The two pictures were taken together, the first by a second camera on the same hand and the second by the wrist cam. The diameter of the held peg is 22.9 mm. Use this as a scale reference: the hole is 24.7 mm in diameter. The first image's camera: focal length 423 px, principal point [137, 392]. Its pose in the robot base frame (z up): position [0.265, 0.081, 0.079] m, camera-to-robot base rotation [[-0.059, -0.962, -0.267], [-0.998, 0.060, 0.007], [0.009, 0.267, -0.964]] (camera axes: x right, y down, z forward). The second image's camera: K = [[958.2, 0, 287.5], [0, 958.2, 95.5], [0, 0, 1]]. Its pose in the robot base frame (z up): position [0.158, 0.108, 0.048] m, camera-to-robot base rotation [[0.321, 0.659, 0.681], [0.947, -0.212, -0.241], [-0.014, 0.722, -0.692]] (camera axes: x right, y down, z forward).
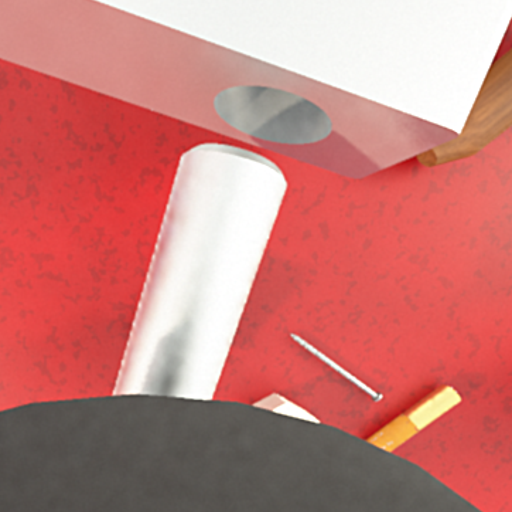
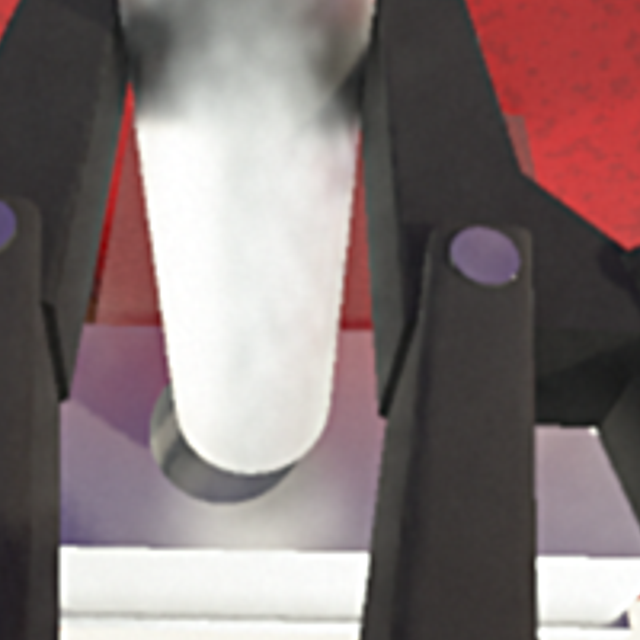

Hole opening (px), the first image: [270, 117]
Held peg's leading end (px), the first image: [236, 163]
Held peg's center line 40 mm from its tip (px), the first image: [177, 345]
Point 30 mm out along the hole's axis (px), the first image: [222, 263]
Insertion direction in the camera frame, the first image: [0.28, -0.92, -0.25]
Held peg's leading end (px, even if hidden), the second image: [252, 403]
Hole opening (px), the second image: [227, 425]
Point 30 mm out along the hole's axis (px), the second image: [222, 329]
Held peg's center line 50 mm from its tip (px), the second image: [249, 200]
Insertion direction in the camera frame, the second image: [-0.02, 0.69, 0.72]
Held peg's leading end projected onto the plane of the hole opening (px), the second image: [253, 433]
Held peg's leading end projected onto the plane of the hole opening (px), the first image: [253, 109]
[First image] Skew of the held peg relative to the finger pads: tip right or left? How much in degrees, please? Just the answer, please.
Left, 3.3 degrees
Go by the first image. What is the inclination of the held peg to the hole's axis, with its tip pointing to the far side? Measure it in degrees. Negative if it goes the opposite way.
0.0
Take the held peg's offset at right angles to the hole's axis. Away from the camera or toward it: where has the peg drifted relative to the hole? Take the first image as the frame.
Toward it
